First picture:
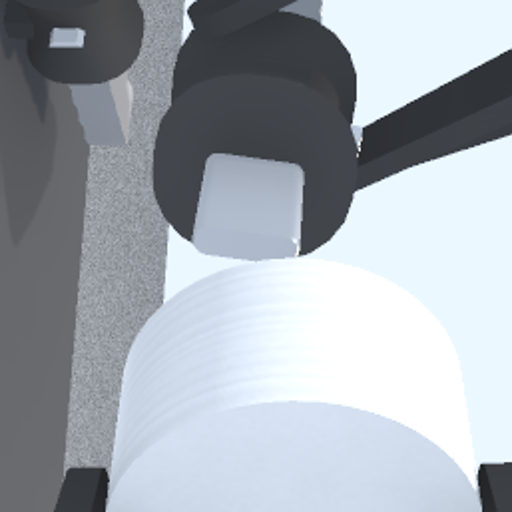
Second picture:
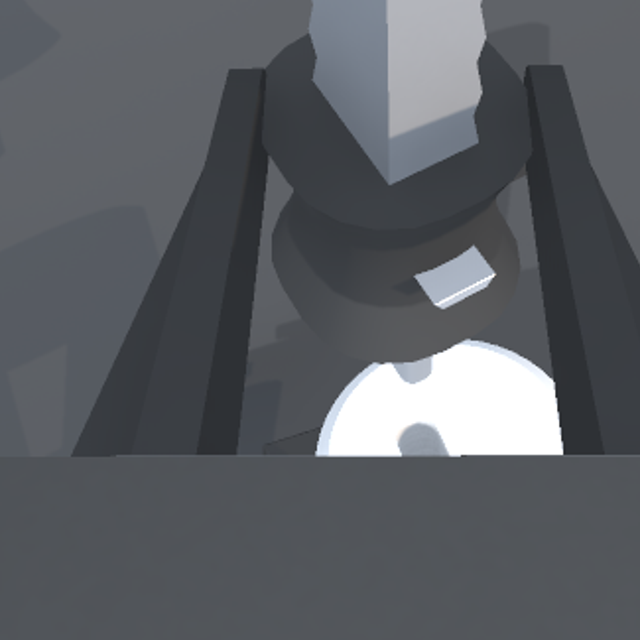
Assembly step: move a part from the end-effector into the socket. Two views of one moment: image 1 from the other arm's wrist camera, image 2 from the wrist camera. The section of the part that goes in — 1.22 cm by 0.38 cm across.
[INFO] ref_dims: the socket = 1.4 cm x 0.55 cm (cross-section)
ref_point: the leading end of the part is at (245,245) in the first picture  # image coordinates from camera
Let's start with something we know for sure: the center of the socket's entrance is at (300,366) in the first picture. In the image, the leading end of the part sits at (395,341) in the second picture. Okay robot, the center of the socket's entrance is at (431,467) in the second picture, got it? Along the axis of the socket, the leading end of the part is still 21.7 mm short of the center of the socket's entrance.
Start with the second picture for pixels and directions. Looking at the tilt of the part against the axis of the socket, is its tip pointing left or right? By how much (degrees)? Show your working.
Tip at (395,341)
50 mm back along its center line: (393,51)
If it were straight, that would be at (337,52)
The difference has a component of 54.5 px right
At about 11.4 px/mm, that's 54.5 / 11.4 = 4.8 mm
Its back end leans asin(4.8 / 50) = 6° that way, so its tip points left
Answer: left, 6°

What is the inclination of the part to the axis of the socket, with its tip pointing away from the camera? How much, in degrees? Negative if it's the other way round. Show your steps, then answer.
If it were straight, the part would be seen about 30° from end-on
It's seen about 30° from end-on
Its back end leans 30 - 30 = 0°
Answer: 0

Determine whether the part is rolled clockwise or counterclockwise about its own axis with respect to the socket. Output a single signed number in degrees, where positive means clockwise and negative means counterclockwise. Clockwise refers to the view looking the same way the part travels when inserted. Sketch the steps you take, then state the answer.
Across its tip, its midline runs from (381,348) to (408,334)
Matched to the socket, that would run from (380,346) to (409,336)
So it's rolled about 8° counterclockwise
Answer: -8

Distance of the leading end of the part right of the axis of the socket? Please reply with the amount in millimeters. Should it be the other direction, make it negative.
-1.4

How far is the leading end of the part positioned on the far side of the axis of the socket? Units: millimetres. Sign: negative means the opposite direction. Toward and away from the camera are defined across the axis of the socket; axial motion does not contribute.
5.8

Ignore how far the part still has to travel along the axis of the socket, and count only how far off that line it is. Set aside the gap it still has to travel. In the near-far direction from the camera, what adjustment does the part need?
Move it nearer the camera.

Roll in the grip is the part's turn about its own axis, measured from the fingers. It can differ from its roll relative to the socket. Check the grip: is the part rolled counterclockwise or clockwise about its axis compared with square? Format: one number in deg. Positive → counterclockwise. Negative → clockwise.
30
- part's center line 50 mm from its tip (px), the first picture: (266,75)
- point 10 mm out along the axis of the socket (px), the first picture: (299,307)
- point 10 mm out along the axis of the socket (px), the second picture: (424,430)
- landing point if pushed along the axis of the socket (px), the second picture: (412,427)
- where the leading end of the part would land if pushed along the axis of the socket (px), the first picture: (242,366)

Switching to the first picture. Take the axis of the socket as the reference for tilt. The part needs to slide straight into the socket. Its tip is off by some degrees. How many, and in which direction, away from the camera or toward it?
5 degrees, toward the camera.

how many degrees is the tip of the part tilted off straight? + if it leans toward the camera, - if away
+5°
